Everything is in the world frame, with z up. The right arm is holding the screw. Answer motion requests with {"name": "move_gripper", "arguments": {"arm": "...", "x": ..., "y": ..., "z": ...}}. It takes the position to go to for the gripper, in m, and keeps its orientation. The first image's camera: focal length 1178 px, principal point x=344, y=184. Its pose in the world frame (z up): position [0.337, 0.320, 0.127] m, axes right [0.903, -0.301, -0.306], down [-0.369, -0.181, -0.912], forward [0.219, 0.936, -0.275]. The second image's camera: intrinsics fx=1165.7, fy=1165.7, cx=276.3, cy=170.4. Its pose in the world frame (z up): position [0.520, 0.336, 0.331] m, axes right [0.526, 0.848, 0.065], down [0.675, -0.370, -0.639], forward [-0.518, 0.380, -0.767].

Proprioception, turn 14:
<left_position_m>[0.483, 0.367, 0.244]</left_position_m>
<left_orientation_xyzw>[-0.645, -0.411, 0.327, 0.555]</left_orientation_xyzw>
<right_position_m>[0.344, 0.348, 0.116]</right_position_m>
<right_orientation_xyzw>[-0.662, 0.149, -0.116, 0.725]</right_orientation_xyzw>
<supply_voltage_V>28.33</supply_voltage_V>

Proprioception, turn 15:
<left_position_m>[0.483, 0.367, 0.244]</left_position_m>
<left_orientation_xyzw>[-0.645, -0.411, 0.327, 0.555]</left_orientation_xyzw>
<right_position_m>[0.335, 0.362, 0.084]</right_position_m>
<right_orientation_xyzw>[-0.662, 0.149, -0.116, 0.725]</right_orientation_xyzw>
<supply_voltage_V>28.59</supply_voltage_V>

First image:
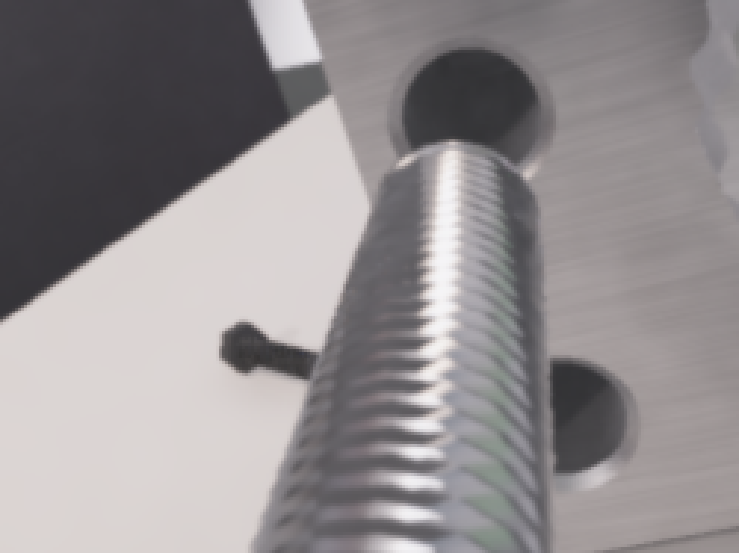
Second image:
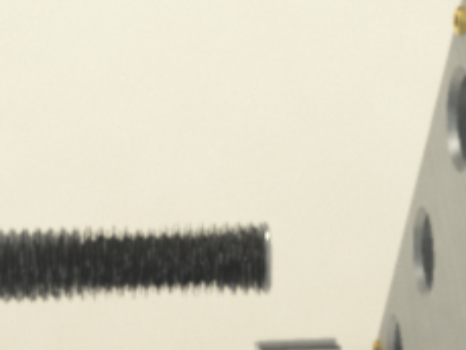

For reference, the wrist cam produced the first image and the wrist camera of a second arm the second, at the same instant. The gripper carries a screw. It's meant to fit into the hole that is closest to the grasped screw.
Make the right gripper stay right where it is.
{"name": "move_gripper", "arguments": {"arm": "right", "x": 0.335, "y": 0.362, "z": 0.084}}
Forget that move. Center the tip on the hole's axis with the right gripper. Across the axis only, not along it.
{"name": "move_gripper", "arguments": {"arm": "right", "x": 0.335, "y": 0.362, "z": 0.084}}
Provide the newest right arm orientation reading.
[-0.662, 0.149, -0.116, 0.725]
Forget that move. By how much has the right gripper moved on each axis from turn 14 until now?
[-0.009, 0.014, -0.032]
